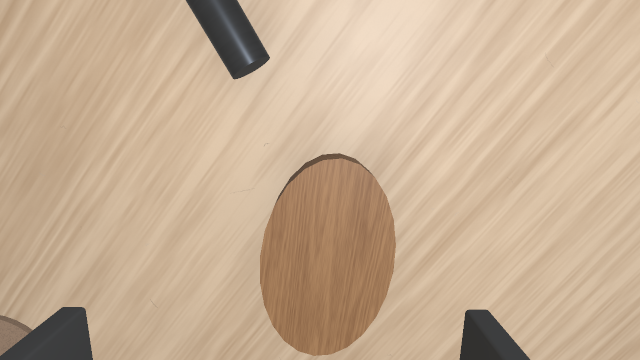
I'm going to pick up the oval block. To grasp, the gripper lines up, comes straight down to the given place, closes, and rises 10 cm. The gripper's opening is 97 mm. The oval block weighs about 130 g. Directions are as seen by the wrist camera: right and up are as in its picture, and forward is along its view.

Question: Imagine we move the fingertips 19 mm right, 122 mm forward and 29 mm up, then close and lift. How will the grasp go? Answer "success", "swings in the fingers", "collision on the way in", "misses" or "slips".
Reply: success

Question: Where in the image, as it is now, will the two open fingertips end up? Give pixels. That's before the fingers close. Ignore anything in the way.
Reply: (255, 198) and (410, 200)

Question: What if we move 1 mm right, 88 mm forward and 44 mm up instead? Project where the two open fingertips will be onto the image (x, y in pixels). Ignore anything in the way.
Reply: (207, 172) and (392, 175)

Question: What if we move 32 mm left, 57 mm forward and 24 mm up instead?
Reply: (106, 217) and (331, 219)

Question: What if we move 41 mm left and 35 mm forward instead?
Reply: (43, 290) and (309, 291)

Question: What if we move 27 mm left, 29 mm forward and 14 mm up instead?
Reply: (72, 256) and (350, 258)

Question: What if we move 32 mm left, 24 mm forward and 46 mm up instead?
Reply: (43, 162) and (334, 166)

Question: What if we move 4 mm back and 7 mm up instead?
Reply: (79, 315) and (468, 317)
